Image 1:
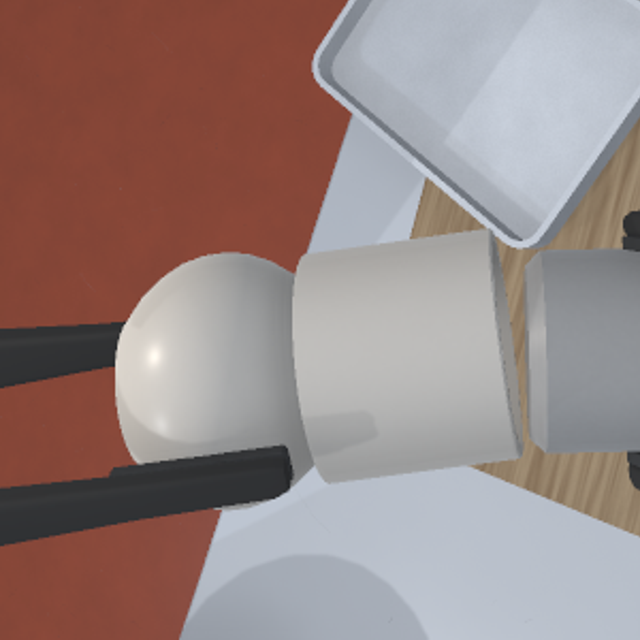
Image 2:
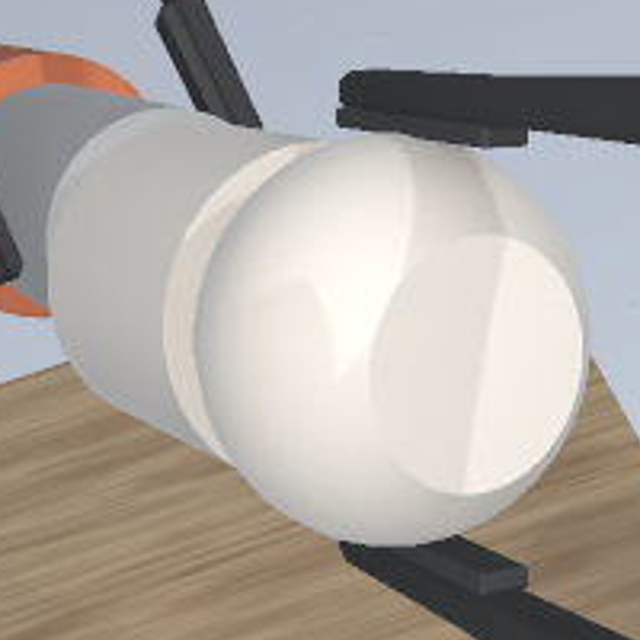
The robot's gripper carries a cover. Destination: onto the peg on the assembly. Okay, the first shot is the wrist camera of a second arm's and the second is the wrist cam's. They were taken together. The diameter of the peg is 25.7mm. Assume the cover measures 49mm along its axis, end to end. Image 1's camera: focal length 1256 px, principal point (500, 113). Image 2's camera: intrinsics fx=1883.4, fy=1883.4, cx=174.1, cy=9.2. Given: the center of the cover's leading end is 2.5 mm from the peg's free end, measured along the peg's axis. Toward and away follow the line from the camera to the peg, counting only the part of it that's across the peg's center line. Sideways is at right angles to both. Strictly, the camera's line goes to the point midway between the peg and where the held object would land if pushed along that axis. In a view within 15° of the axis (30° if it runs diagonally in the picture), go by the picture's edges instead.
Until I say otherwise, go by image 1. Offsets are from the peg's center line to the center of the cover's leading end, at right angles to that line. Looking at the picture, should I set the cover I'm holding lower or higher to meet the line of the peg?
lower
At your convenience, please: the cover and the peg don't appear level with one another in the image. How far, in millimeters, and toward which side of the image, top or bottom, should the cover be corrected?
Toward the bottom, 1.3 mm
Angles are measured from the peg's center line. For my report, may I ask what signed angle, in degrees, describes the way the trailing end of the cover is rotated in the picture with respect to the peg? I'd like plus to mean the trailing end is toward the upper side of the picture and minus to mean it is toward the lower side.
-6°
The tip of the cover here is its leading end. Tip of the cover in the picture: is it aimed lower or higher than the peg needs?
higher
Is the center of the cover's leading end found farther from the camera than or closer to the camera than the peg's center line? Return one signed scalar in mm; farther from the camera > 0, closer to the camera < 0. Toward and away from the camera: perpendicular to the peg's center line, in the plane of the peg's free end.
+2.7
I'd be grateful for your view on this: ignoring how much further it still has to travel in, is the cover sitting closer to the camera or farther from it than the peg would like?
farther
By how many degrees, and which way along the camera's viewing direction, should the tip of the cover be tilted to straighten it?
4° away from the camera
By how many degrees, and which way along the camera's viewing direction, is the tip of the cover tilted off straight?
4° toward the camera
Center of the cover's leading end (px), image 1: (507, 341)
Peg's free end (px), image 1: (526, 350)
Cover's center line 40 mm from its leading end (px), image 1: (208, 381)
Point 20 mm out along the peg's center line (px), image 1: (371, 354)
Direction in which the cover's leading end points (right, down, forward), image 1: [0.99, -0.14, -0.04]
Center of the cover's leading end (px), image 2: (185, 270)
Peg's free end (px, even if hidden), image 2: (175, 237)
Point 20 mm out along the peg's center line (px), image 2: (249, 267)
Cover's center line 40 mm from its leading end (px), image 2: (413, 343)
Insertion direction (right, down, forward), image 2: [-0.33, -0.02, 0.94]
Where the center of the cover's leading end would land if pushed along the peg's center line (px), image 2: (177, 266)
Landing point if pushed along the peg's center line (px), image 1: (526, 340)
